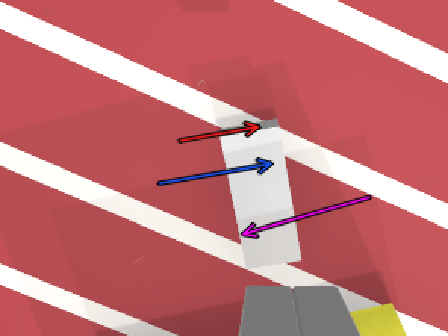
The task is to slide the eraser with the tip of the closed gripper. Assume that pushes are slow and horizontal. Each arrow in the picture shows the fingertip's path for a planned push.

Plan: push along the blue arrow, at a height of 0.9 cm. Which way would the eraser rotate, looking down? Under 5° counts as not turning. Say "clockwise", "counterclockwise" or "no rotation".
clockwise
